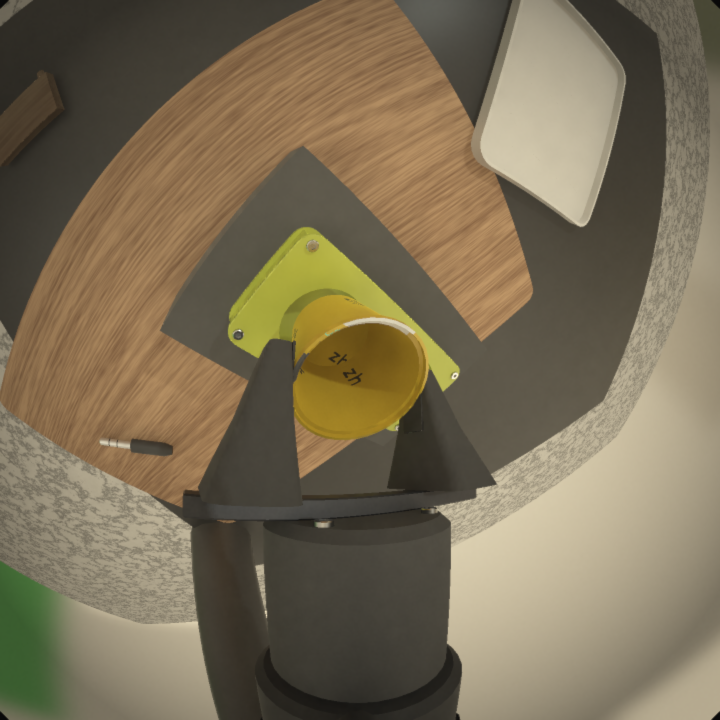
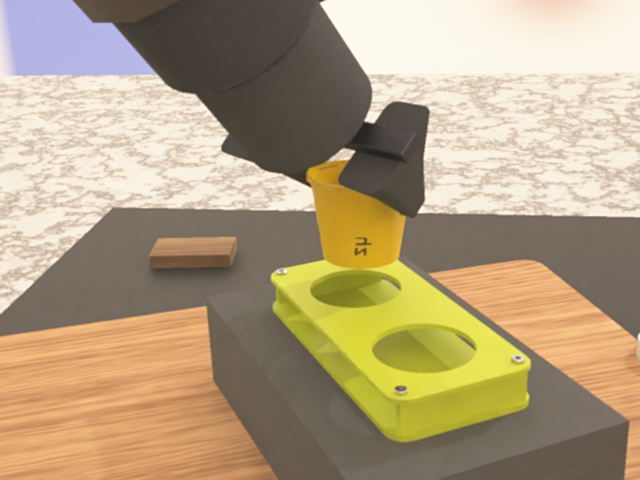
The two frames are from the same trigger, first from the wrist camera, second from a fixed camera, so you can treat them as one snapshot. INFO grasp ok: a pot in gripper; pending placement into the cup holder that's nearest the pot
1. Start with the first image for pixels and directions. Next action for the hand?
Tilt the pot's tail end 2 degrees further from the camera, pivoting on its leading end. Move the pot 2.8 mm to the left and 5.2 mm further from the camera. Then push it straight in.
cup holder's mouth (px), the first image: (323,330)
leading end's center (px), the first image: (332,332)
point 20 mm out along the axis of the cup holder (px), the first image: (334,354)
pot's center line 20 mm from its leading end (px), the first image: (346,357)
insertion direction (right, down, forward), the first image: [-0.32, -0.55, 0.77]
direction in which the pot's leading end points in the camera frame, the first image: [-0.33, -0.51, 0.79]
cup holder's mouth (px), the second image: (355,287)
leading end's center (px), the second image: (361,255)
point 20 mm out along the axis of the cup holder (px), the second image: (354,245)
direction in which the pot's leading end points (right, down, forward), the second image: [0.02, 0.94, 0.33]
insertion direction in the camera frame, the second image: [0.04, 0.93, 0.37]
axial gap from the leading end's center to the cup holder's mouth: 13.1 mm
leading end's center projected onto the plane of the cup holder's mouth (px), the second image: (361,282)
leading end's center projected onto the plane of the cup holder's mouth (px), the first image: (324,318)
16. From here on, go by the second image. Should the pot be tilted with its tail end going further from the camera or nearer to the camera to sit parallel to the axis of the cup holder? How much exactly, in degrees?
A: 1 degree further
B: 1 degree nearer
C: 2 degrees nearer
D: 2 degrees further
C
